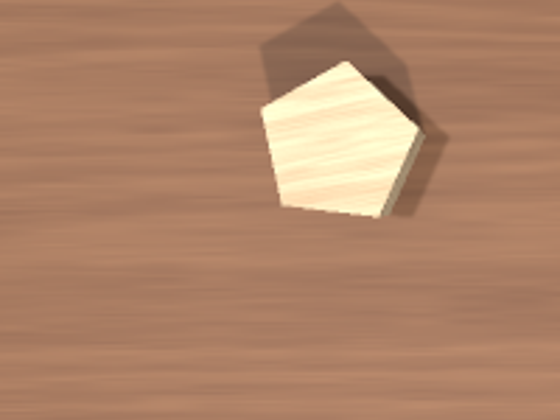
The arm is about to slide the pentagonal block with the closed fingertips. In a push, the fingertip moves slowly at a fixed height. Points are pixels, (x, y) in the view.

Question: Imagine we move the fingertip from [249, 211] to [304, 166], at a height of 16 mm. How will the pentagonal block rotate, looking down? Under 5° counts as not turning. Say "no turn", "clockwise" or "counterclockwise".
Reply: no turn
